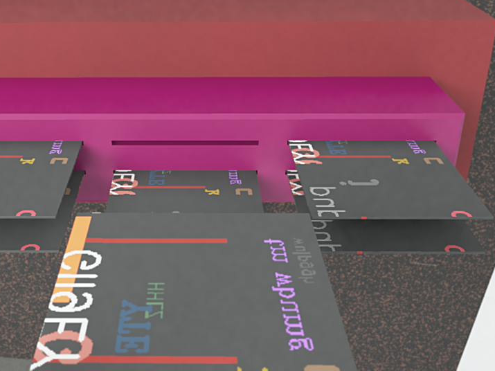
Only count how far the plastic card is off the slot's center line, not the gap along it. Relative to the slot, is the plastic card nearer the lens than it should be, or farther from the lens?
Nearer
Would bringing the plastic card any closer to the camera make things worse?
Yes
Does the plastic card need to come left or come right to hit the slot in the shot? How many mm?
Left, 2.5 mm
